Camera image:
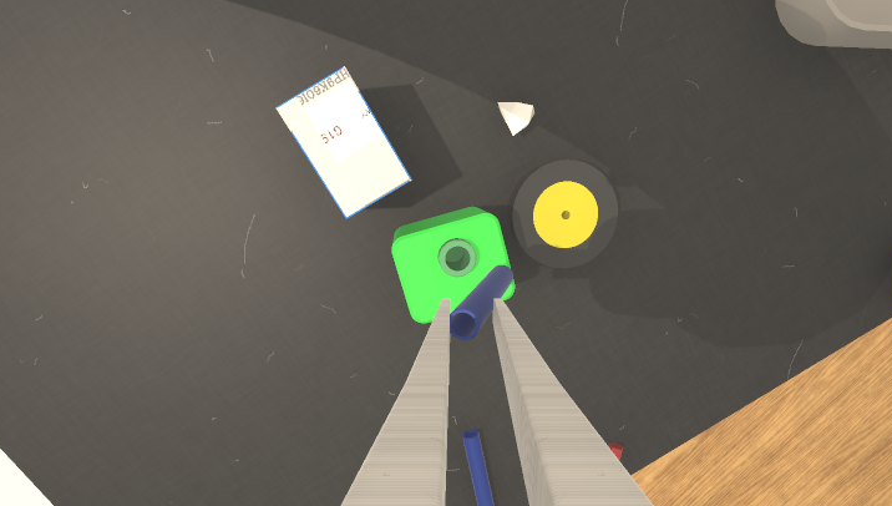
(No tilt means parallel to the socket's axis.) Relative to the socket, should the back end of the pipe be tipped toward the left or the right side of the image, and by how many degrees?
Toward the right side, 20 degrees

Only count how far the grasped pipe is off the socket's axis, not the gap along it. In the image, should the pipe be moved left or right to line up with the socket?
Left

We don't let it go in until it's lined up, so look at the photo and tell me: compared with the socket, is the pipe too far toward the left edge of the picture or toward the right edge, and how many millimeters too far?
Toward the right edge, 15.3 mm

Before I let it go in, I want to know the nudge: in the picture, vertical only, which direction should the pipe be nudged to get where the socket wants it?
Up

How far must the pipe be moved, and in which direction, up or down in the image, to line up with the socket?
4.5 mm up

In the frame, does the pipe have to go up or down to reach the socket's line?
It has to go up in the frame.
